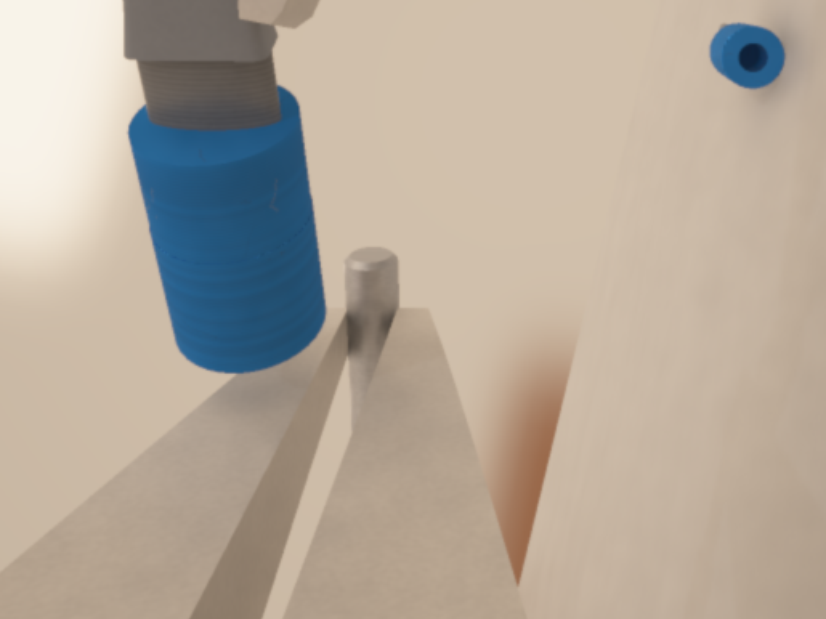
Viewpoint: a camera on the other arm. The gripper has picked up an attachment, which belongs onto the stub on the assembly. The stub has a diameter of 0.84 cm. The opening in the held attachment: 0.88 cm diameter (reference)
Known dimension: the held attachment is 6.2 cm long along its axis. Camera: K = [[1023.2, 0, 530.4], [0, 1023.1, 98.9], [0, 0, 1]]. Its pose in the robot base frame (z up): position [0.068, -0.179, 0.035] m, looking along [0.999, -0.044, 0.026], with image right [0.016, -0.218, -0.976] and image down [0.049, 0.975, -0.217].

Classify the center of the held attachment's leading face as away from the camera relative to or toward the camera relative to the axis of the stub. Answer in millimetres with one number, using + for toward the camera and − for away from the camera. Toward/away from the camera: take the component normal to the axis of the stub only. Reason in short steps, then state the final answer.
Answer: Leading end at (251, 320), stub at (370, 254)
Gap along the axis ≈ 2.9 mm
Pushed straight on, it lands at (253, 341)
Its miss has a component of 75.2 px toward the camera
Scale that way ≈ 2.89 px/mm
Offset = 75.2 / 2.89 = 26.0 mm
So: 26.0
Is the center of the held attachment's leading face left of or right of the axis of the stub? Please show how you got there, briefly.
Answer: Leading end at (251, 320), stub at (370, 254)
Gap along the axis ≈ 2.9 mm
Pushed straight on, it lands at (253, 341)
Its miss has a component of 121.0 px left
Scale that way ≈ 7.22 px/mm
Offset = 121.0 / 7.22 = 16.8 mm
So: Left
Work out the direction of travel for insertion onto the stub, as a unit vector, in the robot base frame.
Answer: [0.28, 0.94, -0.21]
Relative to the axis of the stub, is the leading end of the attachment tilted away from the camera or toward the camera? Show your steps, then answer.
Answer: If it were straight, the attachment would be seen about 65° from end-on
It's seen about 48° from end-on
Its back end leans 65 - 48 = 17° toward the camera, so its leading end points away from the camera
So: Away
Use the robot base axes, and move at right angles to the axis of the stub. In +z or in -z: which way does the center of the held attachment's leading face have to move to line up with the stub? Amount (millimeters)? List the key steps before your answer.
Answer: Move right ≈ 16.8 mm, along [0.23, -0.27, -0.94]
Move away from the camera ≈ 26.1 mm, along [0.93, -0.22, 0.29]
z: 16.8 × -0.94 + 26.1 × 0.29 = -8.2 mm
So: -z, 8.2 mm
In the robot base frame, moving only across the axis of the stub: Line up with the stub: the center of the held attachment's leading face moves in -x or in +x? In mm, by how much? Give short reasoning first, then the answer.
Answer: Move right ≈ 16.8 mm, along [0.23, -0.27, -0.94]
Move away from the camera ≈ 26.1 mm, along [0.93, -0.22, 0.29]
x: 16.8 × 0.23 + 26.1 × 0.93 = 28.1 mm
So: +x, 28.1 mm
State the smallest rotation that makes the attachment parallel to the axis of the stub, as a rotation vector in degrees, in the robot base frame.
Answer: [-1, 4, 17]
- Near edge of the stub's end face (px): (372, 262)
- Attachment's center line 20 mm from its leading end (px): (228, 193)
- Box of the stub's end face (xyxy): [349, 246, 391, 262]
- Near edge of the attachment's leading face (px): (251, 374)
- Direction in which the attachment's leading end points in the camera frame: [-0.01, 0.85, 0.52]
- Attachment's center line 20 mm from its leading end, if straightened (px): (241, 169)
